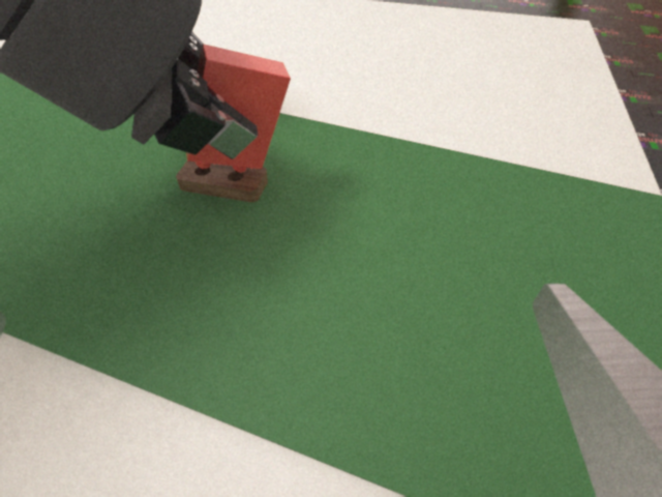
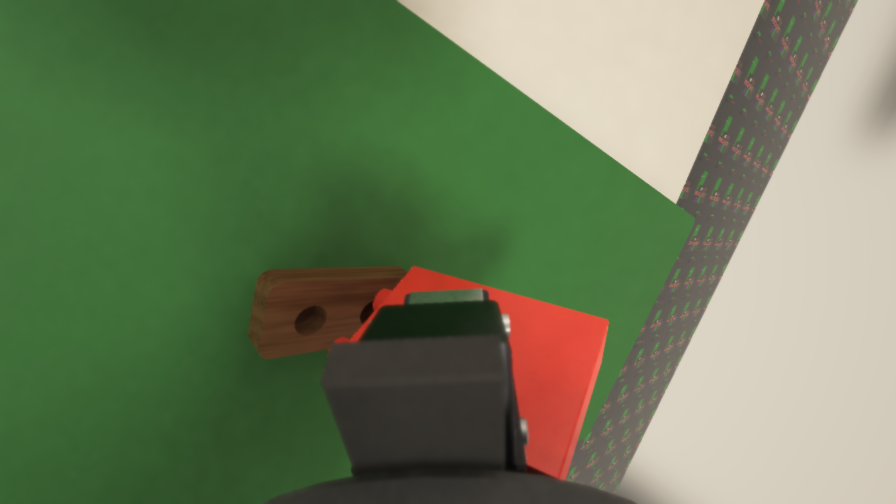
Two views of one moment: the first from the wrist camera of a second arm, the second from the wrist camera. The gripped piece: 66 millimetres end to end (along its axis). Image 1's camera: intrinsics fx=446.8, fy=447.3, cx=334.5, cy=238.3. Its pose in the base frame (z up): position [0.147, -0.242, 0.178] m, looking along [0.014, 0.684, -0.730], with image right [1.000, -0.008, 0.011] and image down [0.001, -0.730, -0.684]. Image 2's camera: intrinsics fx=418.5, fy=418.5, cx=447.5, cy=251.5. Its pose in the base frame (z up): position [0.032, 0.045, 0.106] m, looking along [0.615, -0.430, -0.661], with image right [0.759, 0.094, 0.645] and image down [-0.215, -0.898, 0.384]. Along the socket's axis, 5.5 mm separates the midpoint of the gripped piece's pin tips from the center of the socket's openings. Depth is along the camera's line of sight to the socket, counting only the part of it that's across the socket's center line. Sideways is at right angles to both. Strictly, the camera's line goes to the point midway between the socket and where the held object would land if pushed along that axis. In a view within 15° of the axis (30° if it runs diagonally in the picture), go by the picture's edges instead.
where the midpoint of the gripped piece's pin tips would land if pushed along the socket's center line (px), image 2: (350, 315)

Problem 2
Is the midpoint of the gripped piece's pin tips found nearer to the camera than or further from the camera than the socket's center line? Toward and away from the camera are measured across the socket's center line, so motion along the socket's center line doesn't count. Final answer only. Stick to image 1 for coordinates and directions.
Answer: nearer
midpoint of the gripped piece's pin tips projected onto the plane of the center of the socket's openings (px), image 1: (222, 173)
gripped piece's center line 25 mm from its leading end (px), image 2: (431, 351)
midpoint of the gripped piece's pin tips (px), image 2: (359, 324)
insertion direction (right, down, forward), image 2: [-0.64, -0.38, 0.66]
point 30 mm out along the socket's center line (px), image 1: (209, 130)
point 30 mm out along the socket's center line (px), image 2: (400, 373)

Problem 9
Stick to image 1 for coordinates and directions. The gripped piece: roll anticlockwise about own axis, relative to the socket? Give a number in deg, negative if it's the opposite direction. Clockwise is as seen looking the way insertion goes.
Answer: 31

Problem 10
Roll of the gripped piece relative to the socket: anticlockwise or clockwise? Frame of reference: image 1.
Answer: anticlockwise
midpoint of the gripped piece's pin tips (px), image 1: (221, 166)
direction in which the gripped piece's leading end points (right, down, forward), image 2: [-0.87, -0.22, 0.43]
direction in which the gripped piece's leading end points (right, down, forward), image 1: [-0.36, 0.69, 0.63]

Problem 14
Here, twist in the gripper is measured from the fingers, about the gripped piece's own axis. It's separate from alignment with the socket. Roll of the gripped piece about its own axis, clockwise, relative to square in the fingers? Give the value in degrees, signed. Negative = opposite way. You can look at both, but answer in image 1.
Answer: -5
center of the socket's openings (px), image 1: (219, 173)
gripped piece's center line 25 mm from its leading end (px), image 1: (230, 130)

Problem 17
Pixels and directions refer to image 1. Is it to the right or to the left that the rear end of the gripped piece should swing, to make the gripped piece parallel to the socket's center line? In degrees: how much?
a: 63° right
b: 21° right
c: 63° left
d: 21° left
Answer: d
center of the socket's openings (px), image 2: (343, 316)

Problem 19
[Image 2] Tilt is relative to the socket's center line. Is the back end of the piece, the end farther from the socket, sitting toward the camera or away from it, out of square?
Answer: Away from it

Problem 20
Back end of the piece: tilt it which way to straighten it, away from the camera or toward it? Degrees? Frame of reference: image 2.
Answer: Toward the camera, 8°
